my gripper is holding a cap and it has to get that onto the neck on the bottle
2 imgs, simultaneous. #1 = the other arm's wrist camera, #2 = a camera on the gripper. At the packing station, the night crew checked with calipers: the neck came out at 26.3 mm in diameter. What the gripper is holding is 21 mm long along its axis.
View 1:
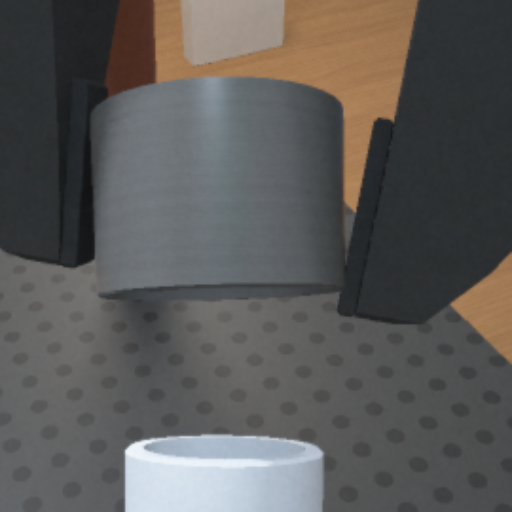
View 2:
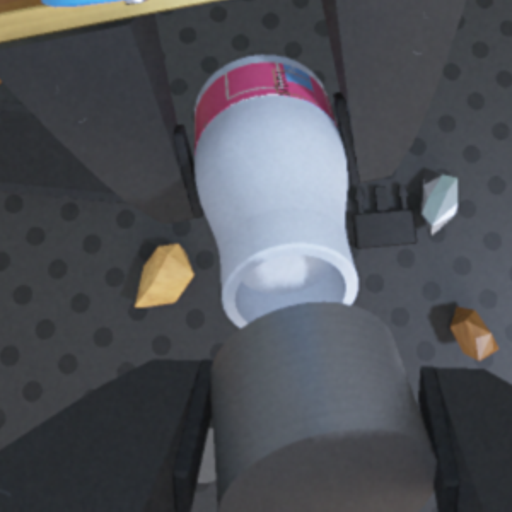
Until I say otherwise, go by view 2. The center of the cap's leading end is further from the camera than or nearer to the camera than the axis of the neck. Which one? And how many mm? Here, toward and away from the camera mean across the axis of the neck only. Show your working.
View 2: leading end at [304, 366], neck at [291, 295]
View 1: leading end at [220, 294], neck at [224, 446]
Let g be the gap along the axis, d the offset away from view 2's camera, and s the offset to the right in view 2
s ≈ 0.3 mm
In view 2 it looks 11.3 mm out along the axis: 0.76 g + 0.65 d = 11.3
In view 1 it looks 18.8 mm out along the axis: 0.99 g + 0.14 d + 0.01 s = 18.8
Solving: g = 19.8 mm, d = -5.8 mm
Answer: 5.8 mm nearer
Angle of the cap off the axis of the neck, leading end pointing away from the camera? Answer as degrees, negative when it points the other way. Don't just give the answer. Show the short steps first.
Leading end at [304, 366]
20 mm back along its center line: [329, 491]
If it were straight, that would be at [324, 493]
The difference has a component of 1.5 px nearer to the camera
At about 3.77 px/mm, that's 1.5 / 3.77 = 0.4 mm
Its tail end leans asin(0.4 / 20) = 1° that way, so its leading end points further from the camera
Answer: 1
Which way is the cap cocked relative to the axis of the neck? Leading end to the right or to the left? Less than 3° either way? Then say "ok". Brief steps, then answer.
Leading end at [304, 366]
20 mm back along its center line: [329, 491]
If it were straight, that would be at [324, 493]
The difference has a component of 5.2 px to the right
At about 7.35 px/mm, that's 5.2 / 7.35 = 0.7 mm
Its tail end leans asin(0.7 / 20) = 2° that way, so its leading end points to the left
Answer: ok
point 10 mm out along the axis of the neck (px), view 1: [224, 371]
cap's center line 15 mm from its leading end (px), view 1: [217, 170]
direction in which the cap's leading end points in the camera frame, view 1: [0.03, 1.00, 0.09]
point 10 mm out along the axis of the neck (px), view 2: [298, 339]
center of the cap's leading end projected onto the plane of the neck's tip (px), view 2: [289, 275]
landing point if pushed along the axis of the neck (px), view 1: [219, 452]
